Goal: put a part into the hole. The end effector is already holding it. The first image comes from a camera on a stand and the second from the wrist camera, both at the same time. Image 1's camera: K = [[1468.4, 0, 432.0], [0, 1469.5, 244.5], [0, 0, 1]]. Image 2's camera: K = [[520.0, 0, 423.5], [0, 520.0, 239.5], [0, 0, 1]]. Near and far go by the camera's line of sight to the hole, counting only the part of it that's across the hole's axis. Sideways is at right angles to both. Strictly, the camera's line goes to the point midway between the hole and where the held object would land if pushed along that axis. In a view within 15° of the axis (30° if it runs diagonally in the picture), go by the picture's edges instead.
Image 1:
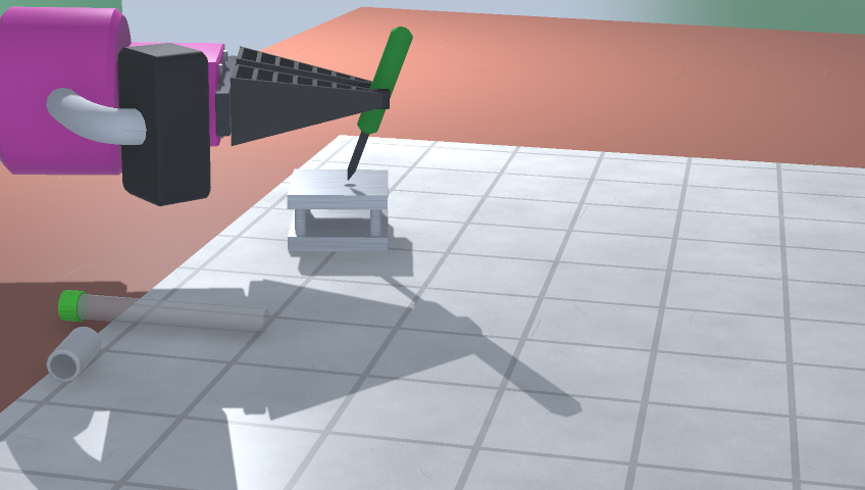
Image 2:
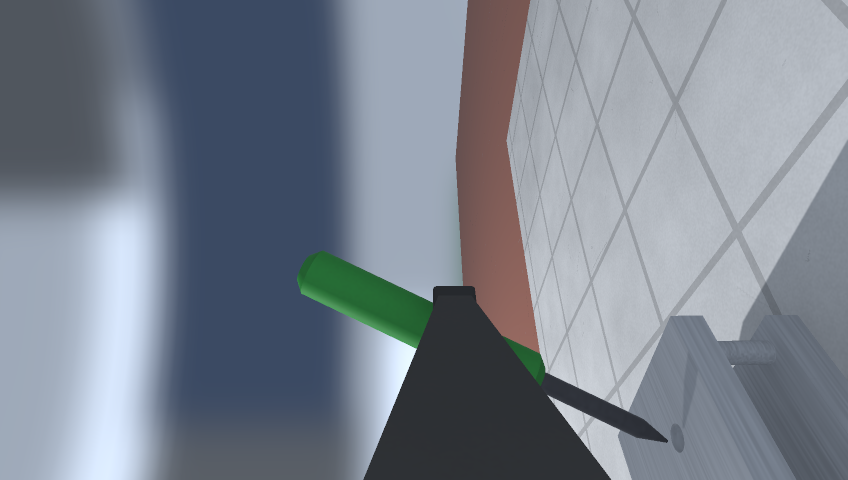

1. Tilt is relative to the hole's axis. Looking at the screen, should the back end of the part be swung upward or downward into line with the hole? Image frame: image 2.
downward
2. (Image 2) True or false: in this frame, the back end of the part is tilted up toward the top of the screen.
True
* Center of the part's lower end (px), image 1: (347, 180)
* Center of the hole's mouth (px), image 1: (350, 185)
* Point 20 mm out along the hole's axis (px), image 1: (350, 143)
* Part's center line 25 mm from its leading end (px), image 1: (363, 136)
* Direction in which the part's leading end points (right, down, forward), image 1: [-0.33, 0.77, 0.55]
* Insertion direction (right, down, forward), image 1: [-0.02, 0.95, 0.30]
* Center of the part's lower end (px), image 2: (667, 441)
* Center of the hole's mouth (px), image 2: (677, 437)
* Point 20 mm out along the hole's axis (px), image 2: (580, 438)
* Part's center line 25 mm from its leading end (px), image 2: (554, 387)
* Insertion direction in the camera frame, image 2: [1.00, -0.01, 0.01]
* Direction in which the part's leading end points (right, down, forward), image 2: [0.90, 0.43, -0.03]
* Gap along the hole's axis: 2.6 mm
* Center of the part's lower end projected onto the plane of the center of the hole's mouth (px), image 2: (680, 441)
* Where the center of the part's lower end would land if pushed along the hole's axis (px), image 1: (347, 185)
